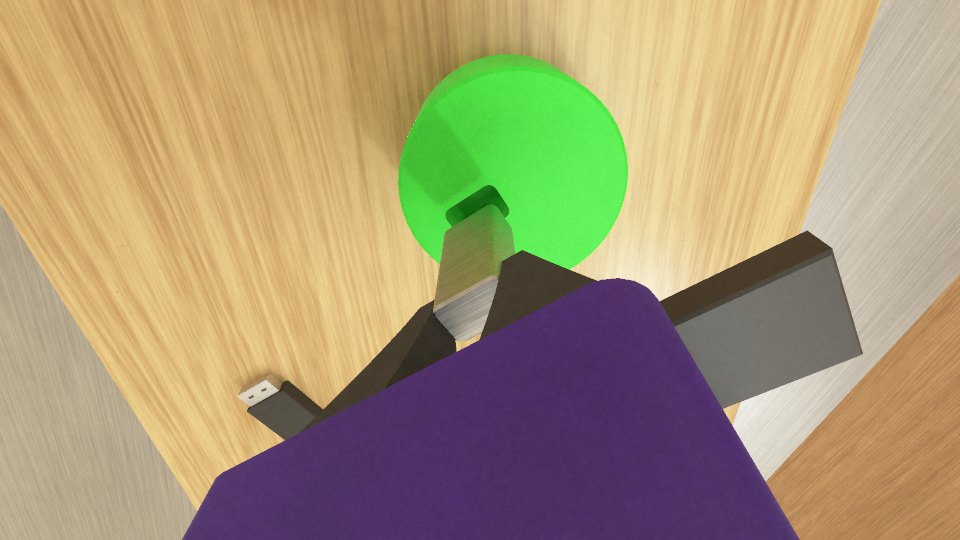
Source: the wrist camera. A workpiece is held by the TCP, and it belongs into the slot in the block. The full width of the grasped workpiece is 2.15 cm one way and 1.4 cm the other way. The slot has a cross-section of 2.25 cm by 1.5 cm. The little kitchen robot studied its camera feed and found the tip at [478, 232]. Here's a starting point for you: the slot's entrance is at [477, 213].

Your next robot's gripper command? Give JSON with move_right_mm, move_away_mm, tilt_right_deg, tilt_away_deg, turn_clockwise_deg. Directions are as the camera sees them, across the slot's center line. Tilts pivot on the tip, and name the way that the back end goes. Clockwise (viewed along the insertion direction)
{"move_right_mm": -0.1, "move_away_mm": 0.4, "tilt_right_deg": 1, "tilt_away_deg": -1, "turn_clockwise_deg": 0}
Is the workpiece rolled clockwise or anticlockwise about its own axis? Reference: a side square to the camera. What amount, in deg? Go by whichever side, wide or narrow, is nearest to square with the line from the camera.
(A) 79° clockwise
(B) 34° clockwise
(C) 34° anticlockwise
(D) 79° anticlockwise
C
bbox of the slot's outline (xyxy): [441, 181, 512, 242]
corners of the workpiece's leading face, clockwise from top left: [444, 233], [492, 203], [512, 231], [464, 259]
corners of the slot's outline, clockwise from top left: [441, 213], [491, 181], [512, 213], [464, 242]
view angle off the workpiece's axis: 27°
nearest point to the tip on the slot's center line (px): [478, 233]
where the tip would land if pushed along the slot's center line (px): [477, 212]
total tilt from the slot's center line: 2°
